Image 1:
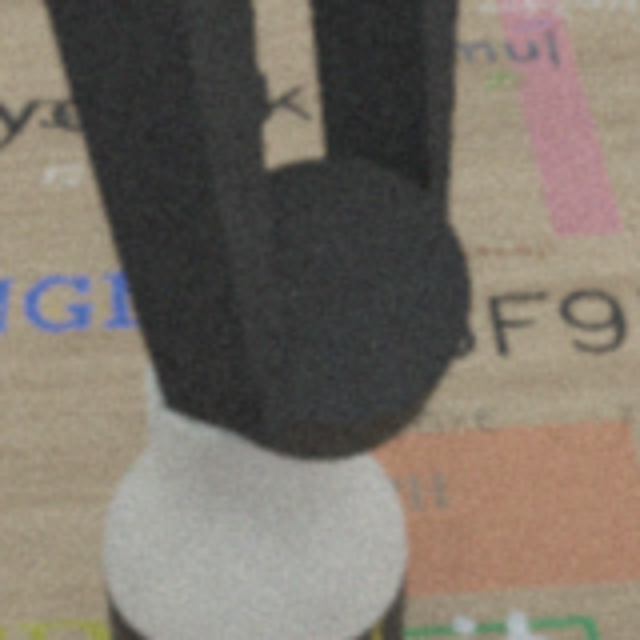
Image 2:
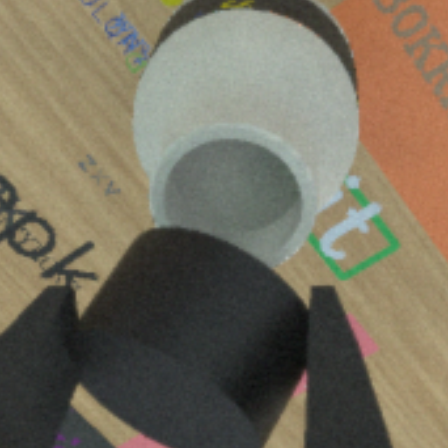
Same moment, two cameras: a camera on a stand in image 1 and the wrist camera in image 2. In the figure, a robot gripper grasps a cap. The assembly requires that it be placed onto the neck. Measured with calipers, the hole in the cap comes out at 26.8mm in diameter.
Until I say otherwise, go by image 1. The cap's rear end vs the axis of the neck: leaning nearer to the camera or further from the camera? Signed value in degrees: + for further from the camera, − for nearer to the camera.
-33.6

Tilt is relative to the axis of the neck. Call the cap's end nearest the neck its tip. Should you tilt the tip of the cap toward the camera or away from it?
toward

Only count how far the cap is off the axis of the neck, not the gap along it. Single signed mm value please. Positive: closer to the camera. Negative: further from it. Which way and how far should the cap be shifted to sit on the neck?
-6.1

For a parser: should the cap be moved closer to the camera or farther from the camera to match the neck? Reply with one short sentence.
It should be moved farther from the camera.

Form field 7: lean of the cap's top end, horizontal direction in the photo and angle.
Right, 5.6°
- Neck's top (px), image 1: [249, 370]
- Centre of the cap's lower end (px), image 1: [316, 334]
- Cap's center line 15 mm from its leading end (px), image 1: [330, 297]
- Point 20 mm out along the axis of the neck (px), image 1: [245, 243]
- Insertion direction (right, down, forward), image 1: [-0.03, 0.78, 0.62]
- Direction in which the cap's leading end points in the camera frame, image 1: [-0.16, 0.31, 0.94]
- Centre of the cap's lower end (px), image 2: [224, 299]
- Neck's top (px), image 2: [232, 204]
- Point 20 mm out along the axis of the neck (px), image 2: [221, 271]
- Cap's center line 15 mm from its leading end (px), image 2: [173, 380]
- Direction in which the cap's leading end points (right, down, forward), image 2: [0.43, -0.77, 0.47]
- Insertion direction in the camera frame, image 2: [0.02, -0.56, 0.83]
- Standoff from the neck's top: 10.9 mm
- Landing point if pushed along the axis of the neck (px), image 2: [230, 262]
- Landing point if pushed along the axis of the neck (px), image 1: [317, 402]
